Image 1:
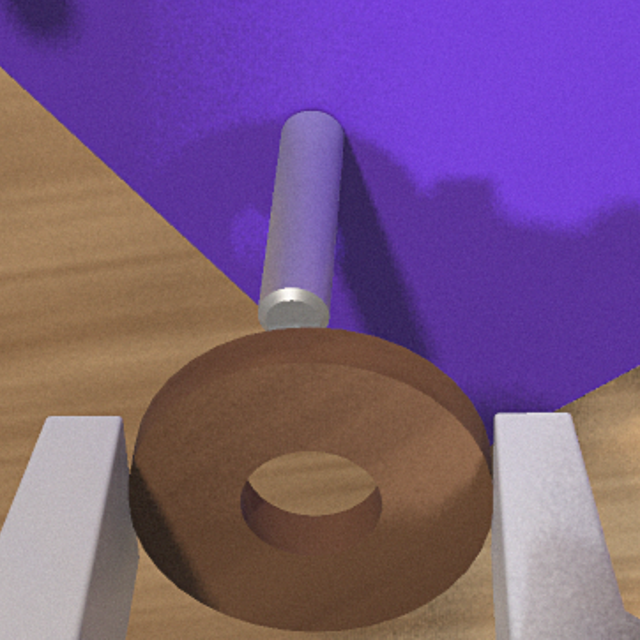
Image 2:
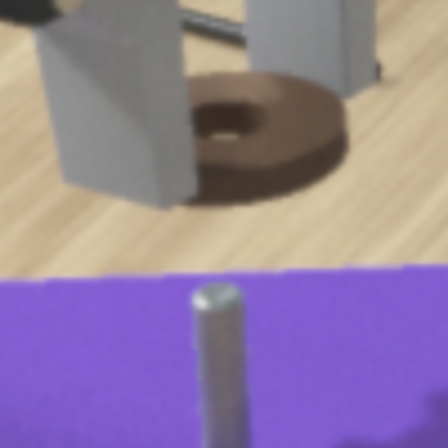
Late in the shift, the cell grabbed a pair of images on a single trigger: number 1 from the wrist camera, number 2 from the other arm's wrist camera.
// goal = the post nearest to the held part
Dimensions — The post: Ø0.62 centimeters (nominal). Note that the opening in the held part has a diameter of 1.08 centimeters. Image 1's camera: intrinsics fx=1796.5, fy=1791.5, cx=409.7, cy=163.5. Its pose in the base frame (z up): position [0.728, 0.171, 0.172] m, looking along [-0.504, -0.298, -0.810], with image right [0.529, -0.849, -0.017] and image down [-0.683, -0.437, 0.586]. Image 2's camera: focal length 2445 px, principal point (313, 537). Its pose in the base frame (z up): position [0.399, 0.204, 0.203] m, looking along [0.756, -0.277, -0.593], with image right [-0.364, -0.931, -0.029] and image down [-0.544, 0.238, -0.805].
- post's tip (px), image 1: (293, 321)
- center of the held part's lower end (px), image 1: (313, 464)
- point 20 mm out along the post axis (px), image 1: (274, 492)
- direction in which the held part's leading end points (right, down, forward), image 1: [0.00, -0.54, 0.84]
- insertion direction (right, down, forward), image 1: [0.02, -0.59, 0.81]
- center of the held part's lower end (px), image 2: (227, 155)
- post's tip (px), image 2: (218, 291)
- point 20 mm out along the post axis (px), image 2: (209, 138)
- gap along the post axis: 16.8 mm
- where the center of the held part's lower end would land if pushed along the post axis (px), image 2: (234, 282)
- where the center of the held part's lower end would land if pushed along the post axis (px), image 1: (325, 323)

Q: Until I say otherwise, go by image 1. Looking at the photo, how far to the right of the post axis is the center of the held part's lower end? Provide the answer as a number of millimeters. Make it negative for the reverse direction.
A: 2.8

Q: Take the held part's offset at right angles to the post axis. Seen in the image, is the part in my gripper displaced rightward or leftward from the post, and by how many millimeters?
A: Rightward, 2.8 mm

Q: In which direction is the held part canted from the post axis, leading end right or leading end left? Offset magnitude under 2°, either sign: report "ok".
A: ok

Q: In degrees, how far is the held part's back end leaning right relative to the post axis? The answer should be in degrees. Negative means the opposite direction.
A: 0.9

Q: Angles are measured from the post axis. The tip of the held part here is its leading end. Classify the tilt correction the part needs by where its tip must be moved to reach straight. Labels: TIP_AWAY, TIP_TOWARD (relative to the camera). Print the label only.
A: TIP_TOWARD

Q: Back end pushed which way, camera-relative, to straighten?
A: Away from the camera.
